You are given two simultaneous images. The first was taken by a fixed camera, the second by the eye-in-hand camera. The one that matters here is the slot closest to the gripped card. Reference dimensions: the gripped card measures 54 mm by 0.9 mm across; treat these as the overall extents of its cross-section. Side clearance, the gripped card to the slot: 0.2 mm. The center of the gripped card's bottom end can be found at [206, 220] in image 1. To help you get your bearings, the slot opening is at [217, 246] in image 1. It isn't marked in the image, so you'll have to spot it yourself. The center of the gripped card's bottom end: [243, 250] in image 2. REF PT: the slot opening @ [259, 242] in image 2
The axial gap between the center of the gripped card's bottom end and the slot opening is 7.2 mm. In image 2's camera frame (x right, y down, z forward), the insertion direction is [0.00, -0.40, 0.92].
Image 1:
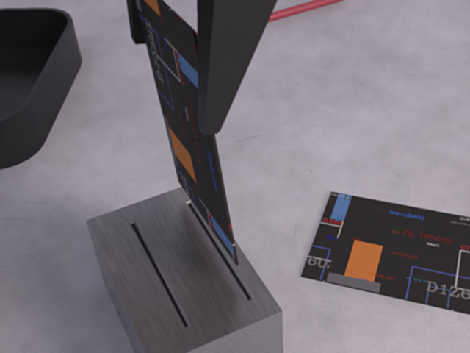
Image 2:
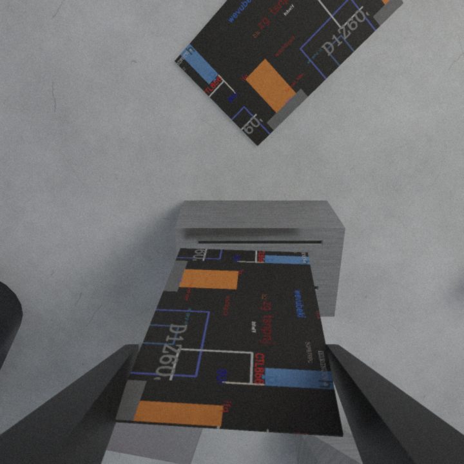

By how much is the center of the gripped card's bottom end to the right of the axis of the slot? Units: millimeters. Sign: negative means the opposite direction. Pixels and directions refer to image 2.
-7.4
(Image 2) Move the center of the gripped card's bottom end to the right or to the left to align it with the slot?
right
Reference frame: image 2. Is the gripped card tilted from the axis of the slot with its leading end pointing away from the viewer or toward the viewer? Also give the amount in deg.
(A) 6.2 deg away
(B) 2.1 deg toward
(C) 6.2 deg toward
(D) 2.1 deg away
B
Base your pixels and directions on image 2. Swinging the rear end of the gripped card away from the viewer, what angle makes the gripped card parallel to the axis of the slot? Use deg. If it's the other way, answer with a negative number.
-2.1
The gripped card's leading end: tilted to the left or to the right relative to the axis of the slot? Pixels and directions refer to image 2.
right
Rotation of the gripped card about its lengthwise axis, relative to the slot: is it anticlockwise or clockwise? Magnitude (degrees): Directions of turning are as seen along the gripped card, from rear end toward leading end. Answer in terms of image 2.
0.0 deg
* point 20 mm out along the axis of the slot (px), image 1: [212, 206]
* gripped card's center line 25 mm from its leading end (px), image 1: [194, 166]
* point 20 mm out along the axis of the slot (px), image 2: [262, 264]
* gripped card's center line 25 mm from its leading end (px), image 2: [240, 283]
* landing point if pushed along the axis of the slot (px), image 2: [242, 243]
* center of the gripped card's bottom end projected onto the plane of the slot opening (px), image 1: [208, 234]
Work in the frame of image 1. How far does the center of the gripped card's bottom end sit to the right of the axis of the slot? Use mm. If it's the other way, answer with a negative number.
-2.8
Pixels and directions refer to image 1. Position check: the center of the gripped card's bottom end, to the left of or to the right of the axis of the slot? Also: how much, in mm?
2.8 mm left
